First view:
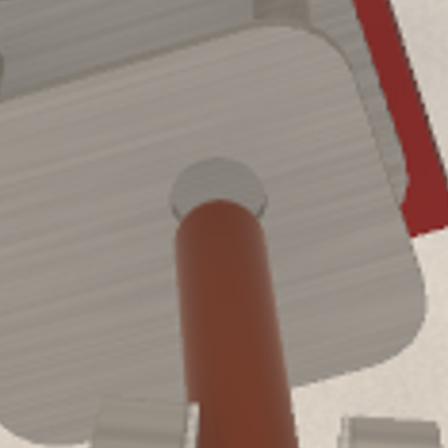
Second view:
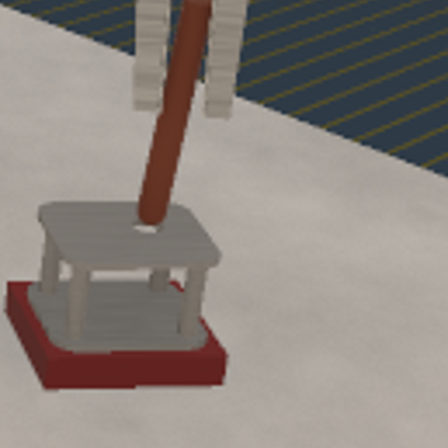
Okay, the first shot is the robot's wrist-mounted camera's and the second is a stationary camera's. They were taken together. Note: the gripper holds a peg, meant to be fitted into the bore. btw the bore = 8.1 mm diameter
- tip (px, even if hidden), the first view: (217, 223)
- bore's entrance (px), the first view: (218, 199)
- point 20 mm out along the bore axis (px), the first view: (216, 330)
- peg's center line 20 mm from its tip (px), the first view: (232, 351)
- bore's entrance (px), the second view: (148, 225)
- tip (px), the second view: (148, 224)
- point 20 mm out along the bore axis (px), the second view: (159, 153)
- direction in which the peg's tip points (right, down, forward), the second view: [-0.15, 0.91, 0.39]
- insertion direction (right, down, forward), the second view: [-0.08, 0.91, 0.41]
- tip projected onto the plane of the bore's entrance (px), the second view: (148, 228)
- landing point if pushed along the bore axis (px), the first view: (217, 216)

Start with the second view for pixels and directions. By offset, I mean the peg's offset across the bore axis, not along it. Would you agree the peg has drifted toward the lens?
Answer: Yes

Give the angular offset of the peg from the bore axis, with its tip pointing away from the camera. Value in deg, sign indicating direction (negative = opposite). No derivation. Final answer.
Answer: -1.5

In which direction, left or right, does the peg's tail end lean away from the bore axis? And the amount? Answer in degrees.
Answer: right, 3.6 deg

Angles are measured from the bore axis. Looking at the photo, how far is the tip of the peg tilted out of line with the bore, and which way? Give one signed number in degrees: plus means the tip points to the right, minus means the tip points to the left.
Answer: -3.6°

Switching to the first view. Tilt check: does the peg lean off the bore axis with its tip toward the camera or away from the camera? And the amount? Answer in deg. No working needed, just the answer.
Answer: away, 1.3 deg

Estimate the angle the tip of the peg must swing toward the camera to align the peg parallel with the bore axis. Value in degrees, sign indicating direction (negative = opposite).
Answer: 1.3
